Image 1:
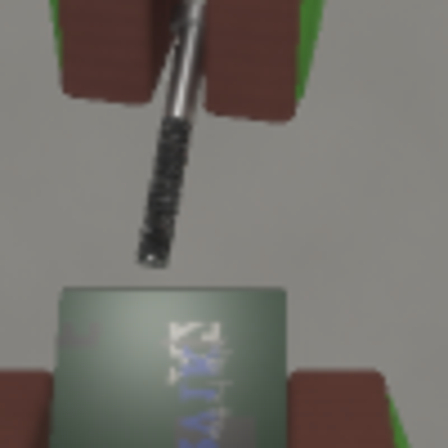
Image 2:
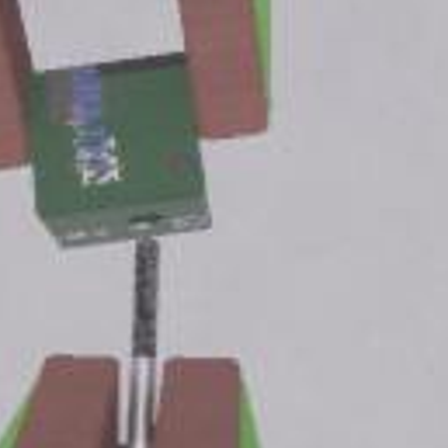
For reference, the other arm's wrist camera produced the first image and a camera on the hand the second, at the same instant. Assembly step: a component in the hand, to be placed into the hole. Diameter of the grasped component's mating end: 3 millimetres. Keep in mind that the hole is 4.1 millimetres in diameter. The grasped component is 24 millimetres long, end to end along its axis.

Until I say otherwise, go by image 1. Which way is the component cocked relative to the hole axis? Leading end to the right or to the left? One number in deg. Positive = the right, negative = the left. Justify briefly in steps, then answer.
Leading end at (151, 264)
20 mm back along its center line: (191, 50)
If it were straight, that would be at (160, 54)
The difference has a component of 30.4 px to the right
At about 11.02 px/mm, that's 30.4 / 11.02 = 2.8 mm
Its back end leans asin(2.8 / 20) = 8° that way, so its leading end points to the left
Final answer: -8
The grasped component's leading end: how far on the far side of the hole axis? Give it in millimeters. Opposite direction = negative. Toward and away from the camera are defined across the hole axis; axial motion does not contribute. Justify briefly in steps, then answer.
Image 1: leading end at (151, 264), hole at (154, 312)
Image 2: leading end at (148, 242), hole at (145, 219)
Let g be the gap along the axis, d the offset away from image 1's camera, and s the offset to the right in image 1
s ≈ -0.4 mm
In image 1 it looks 4.1 mm out along the axis: 0.96 g - 0.29 d = 4.1
In image 2 it looks 2.6 mm out along the axis: 0.97 g + 0.25 d + 0.04 s = 2.6
Solving: g = 3.4 mm, d = -2.8 mm
Final answer: -2.8
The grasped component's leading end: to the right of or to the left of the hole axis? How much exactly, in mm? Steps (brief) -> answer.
Leading end at (151, 264), hole at (154, 312)
Gap along the axis ≈ 3.4 mm
Pushed straight in, it lands at (150, 302)
Its miss has a component of 4.9 px to the left
Scale that way ≈ 11.7 px/mm
Offset = 4.9 / 11.7 = 0.4 mm
Final answer: 0.4 mm left
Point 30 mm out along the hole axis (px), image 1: (166, 5)
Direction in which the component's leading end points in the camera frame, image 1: [-0.14, 0.92, -0.38]
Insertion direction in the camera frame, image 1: [0.01, 0.90, -0.44]
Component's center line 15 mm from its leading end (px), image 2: (142, 378)
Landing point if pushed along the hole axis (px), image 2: (144, 212)
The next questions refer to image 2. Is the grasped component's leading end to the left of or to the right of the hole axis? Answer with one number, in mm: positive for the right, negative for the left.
0.0
